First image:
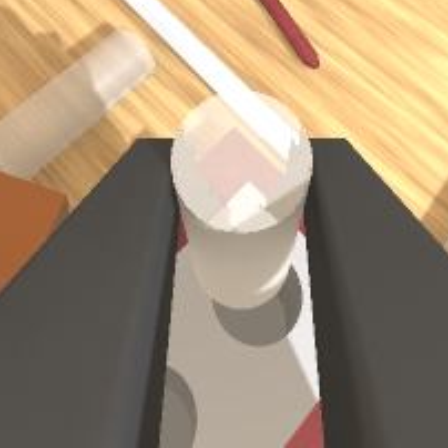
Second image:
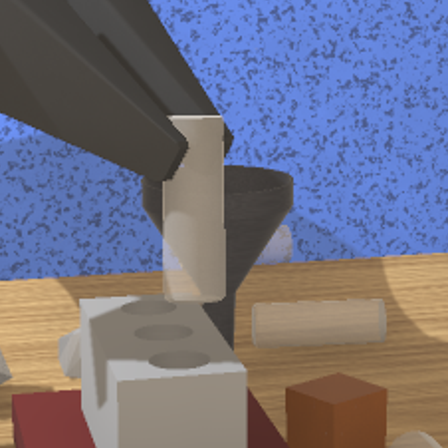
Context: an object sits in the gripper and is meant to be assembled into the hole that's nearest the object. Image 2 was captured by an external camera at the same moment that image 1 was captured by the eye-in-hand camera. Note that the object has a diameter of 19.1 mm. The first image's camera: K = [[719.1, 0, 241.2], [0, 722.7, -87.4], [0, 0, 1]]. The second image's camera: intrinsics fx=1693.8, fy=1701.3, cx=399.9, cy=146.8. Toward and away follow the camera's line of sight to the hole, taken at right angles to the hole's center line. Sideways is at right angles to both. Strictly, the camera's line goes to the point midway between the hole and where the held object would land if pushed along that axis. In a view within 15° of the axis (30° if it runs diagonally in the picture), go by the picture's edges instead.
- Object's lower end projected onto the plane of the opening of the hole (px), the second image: (195, 357)
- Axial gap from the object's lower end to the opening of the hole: 19 mm
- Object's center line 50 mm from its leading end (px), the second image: (192, 139)
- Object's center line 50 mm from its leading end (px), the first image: (241, 174)
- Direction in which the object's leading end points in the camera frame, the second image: [0.00, 1.00, 0.06]
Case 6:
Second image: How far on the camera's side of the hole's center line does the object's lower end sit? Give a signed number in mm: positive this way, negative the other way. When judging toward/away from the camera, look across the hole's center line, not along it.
-3
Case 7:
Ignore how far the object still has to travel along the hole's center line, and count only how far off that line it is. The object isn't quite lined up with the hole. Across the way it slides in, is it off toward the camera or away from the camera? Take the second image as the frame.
away
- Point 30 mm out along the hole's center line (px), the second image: (179, 266)
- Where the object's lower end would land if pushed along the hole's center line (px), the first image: (234, 281)
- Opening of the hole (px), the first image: (257, 293)
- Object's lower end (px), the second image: (194, 299)
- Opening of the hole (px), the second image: (179, 359)
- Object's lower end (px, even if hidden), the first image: (241, 255)
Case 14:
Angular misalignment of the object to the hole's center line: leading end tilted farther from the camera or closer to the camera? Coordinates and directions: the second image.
Closer
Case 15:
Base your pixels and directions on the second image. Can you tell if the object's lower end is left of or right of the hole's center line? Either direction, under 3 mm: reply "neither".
Right
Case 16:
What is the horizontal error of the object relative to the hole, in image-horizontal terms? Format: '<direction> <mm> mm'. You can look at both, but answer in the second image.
right 5 mm
